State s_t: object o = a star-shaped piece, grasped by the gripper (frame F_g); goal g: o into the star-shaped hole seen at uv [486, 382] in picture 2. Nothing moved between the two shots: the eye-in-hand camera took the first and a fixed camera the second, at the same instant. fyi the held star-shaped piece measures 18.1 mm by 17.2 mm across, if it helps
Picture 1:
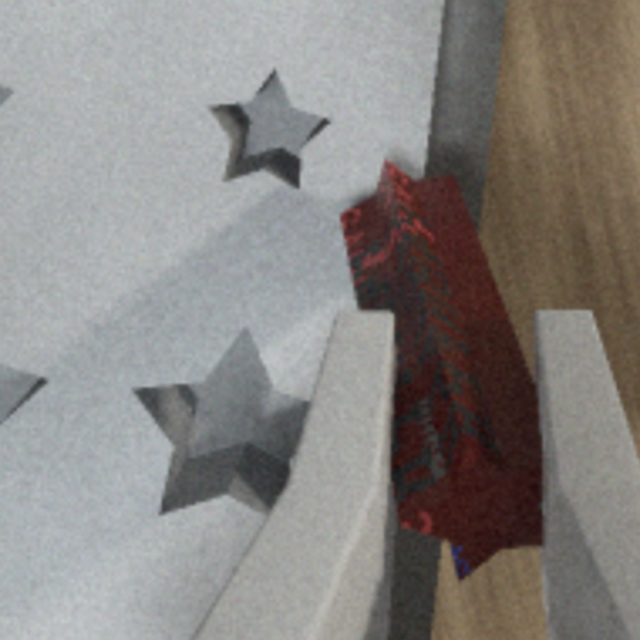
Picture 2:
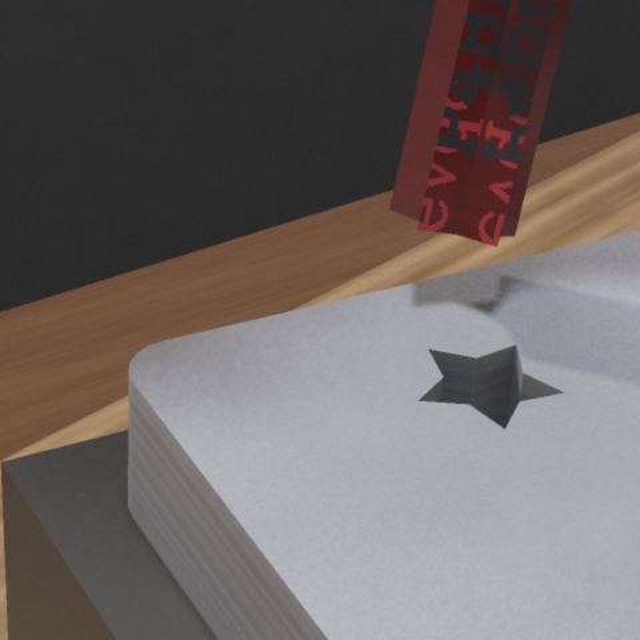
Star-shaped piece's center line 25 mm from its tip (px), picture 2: (494, 51)
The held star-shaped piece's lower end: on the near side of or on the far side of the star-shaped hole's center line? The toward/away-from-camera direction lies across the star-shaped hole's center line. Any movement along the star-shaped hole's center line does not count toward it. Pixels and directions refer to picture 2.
Far side
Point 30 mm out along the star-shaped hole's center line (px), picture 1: (235, 174)
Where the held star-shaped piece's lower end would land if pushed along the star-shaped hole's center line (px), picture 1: (404, 194)
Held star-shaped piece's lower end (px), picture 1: (402, 209)
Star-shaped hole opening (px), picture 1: (267, 133)
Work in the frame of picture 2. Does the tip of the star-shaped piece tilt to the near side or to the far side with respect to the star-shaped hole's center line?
Near side
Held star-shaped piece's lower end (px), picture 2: (453, 227)
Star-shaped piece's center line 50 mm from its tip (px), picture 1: (471, 450)
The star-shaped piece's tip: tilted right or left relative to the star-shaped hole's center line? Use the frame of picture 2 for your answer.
Left
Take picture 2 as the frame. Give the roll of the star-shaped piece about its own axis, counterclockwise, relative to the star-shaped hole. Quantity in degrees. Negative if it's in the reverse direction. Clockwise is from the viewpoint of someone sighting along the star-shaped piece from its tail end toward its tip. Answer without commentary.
24.1
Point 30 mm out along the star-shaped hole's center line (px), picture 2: (510, 186)
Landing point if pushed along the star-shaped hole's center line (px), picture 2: (447, 286)
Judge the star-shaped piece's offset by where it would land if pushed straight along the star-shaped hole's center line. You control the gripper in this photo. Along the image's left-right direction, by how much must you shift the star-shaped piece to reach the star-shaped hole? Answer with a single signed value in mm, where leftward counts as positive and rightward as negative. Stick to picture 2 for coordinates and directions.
-6.8 mm
